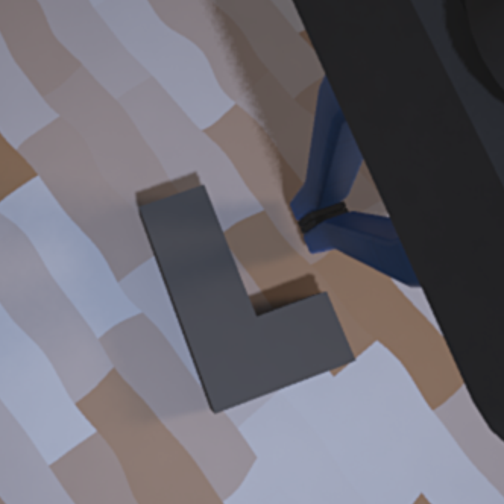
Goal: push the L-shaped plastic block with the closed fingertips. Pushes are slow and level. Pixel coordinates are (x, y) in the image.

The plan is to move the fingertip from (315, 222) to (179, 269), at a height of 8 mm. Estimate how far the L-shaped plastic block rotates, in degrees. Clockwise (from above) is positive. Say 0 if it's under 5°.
-29
